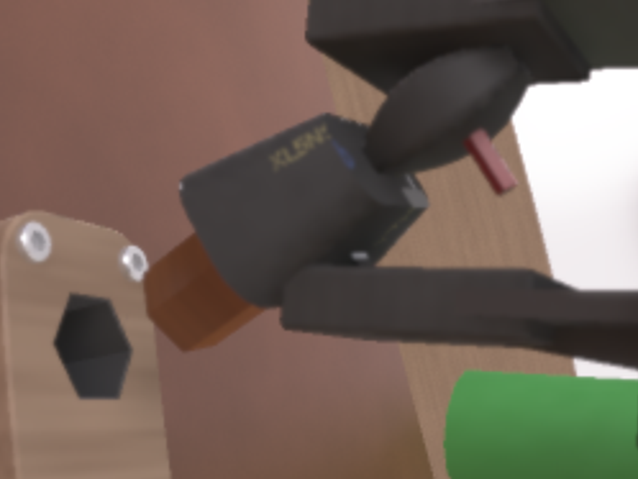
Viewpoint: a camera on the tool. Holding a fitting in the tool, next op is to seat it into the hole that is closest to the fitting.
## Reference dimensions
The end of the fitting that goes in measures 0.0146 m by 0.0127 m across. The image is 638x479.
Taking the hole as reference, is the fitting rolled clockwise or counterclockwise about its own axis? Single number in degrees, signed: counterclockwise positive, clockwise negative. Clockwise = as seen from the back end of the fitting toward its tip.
10
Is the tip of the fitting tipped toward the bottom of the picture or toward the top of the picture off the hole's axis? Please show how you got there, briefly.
Tip at (175, 312)
50 mm back along its center line: (466, 99)
If it were straight, that would be at (520, 231)
The difference has a component of 143.4 px toward the top of the picture
At about 8.35 px/mm, that's 143.4 / 8.35 = 17.2 mm
Its back end leans asin(17.2 / 50) = 20° that way, so its tip points toward the bottom of the picture
Final answer: Down
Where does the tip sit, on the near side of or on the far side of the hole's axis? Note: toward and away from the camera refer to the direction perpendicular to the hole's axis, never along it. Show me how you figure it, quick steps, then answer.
Tip at (175, 312), hole at (94, 347)
Gap along the axis ≈ 14.5 mm
Pushed straight in, it lands at (99, 329)
Its miss has a component of 8.3 px to the far side
Scale that way ≈ 4.35 px/mm
Offset = 8.3 / 4.35 = 1.9 mm
Final answer: Far side
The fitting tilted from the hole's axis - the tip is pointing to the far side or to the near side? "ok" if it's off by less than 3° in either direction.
ok
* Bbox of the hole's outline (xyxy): [56, 295, 129, 397]
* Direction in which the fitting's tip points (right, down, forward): [-0.78, 0.54, 0.30]
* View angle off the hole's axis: 49°
